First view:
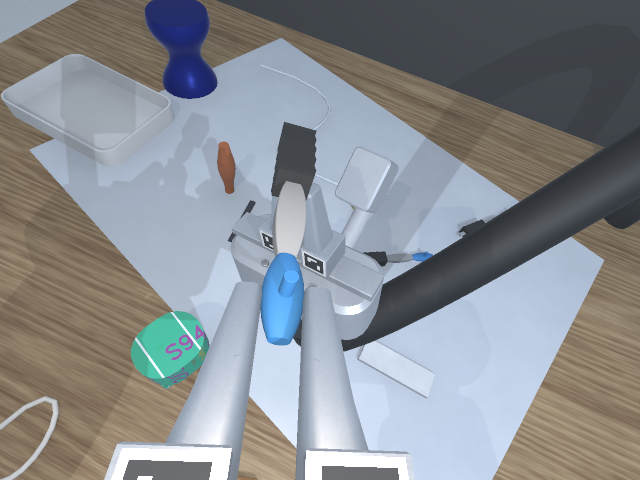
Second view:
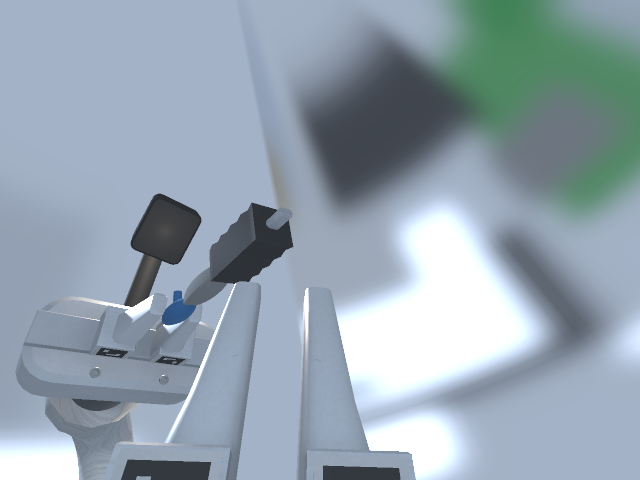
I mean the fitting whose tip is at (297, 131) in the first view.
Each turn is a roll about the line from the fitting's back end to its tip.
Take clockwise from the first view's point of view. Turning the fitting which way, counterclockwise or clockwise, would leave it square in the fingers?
Counterclockwise
